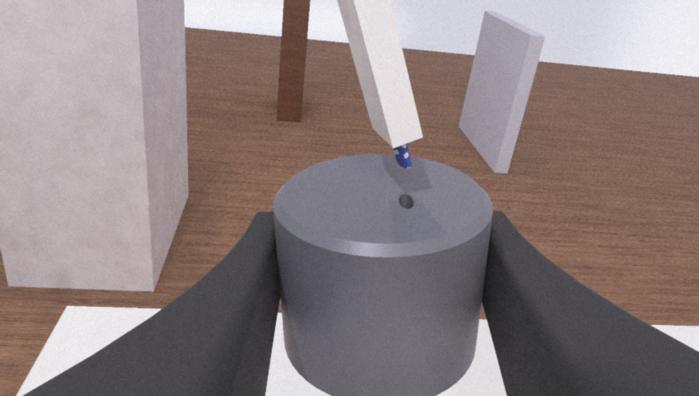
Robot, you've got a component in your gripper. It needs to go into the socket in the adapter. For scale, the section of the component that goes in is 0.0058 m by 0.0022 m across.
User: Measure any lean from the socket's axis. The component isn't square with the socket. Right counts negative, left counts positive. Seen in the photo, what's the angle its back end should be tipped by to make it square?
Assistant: -15°
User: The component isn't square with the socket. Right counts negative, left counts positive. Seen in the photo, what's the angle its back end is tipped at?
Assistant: 15°
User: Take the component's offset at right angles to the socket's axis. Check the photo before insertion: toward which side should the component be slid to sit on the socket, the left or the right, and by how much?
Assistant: The right, 0.6 mm
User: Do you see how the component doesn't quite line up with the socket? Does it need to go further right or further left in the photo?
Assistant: It needs to go further right.
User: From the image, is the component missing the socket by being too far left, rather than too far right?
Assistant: Yes
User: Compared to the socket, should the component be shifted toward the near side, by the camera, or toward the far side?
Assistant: Toward the near side, 2.1 mm.
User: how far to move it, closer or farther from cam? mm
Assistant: closer, 2.1 mm
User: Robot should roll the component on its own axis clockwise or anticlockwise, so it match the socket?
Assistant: clockwise
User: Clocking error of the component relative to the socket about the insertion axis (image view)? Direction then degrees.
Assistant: CCW 15 deg
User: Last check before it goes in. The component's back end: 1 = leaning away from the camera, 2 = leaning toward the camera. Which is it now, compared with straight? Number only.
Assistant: 2
